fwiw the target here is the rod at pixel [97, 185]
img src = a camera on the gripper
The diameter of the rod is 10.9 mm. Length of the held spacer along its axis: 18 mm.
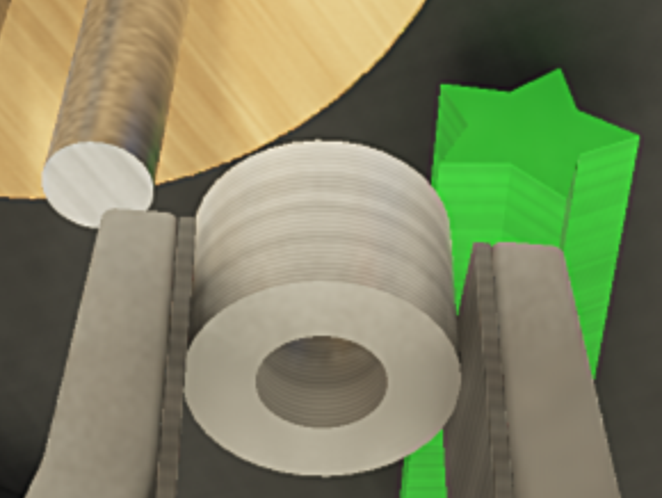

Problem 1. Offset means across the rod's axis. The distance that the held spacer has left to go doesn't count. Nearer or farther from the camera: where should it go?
farther
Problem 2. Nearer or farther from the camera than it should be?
nearer
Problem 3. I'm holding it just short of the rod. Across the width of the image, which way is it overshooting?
To the right.
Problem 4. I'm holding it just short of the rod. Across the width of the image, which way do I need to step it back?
To the left.
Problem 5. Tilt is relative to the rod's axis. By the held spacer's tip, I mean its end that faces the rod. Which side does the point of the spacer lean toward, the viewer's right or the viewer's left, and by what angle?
The viewer's left, 3°
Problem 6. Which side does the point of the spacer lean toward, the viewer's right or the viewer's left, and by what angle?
The viewer's left, 3°
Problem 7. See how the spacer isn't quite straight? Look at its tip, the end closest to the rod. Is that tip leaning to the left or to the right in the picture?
Left
